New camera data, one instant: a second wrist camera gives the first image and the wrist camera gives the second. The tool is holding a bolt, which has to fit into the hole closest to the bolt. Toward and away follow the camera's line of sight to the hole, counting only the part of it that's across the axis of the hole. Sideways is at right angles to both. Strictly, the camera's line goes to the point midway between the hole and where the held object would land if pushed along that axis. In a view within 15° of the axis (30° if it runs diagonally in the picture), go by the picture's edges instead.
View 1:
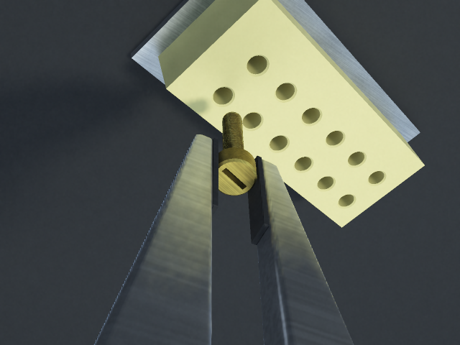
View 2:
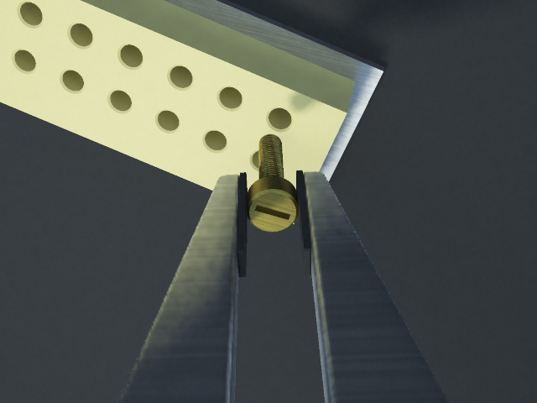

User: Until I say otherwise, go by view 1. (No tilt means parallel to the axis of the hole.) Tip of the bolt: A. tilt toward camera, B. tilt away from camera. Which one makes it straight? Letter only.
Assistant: A
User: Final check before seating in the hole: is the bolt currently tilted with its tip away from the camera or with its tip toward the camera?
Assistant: It is tilted with its tip 9° away from the camera.
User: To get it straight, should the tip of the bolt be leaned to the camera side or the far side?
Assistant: Lean it 9° to the camera side.
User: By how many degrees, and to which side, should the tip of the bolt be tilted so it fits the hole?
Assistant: 9° to the left
